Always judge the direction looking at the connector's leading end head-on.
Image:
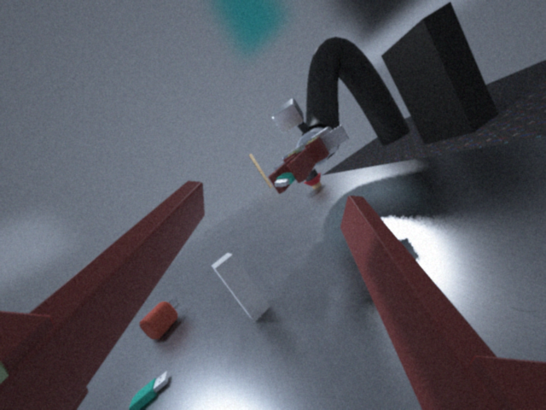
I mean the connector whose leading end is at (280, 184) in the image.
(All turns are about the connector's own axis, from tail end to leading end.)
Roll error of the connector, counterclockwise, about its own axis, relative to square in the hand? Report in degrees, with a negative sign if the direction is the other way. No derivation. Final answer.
-24
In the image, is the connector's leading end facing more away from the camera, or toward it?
toward
